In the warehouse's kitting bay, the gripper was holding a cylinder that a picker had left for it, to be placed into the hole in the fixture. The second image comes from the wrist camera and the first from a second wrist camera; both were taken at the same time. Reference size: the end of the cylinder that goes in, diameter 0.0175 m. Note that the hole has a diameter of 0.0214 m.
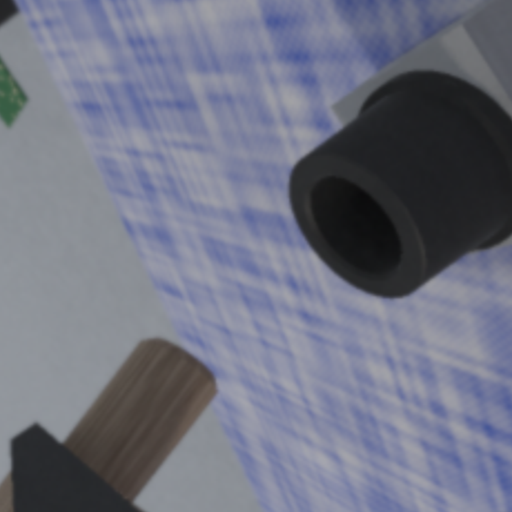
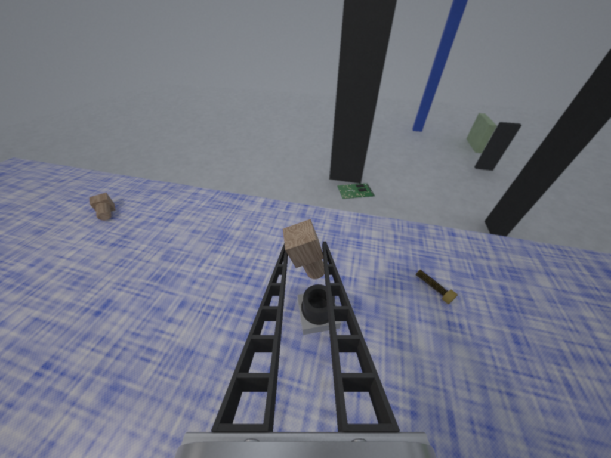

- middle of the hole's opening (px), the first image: (350, 228)
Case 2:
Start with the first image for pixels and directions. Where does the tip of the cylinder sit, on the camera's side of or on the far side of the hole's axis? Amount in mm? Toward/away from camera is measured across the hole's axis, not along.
far side, 5.7 mm
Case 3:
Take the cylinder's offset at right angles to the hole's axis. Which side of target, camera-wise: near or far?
Far.
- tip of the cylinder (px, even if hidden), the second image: (316, 272)
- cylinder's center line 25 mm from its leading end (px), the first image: (104, 463)
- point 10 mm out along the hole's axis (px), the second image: (319, 292)
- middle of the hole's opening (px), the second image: (318, 297)
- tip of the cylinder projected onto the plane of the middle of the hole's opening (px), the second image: (315, 293)
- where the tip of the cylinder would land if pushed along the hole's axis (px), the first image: (341, 244)
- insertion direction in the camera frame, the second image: [0.00, 0.72, 0.69]
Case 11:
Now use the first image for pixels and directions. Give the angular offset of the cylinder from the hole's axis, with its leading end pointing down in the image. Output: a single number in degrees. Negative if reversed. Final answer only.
-16.7
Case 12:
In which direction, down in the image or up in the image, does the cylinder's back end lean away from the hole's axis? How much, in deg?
down, 16.7°
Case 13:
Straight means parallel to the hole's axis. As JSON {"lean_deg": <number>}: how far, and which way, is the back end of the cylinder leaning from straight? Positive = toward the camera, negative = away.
{"lean_deg": -5.5}
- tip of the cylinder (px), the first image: (184, 358)
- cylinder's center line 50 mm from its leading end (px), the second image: (299, 234)
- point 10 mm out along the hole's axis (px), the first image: (305, 261)
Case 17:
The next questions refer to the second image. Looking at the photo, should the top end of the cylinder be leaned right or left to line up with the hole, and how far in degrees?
Right, 17.3°
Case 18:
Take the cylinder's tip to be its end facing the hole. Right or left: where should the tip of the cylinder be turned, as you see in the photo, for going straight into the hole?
left
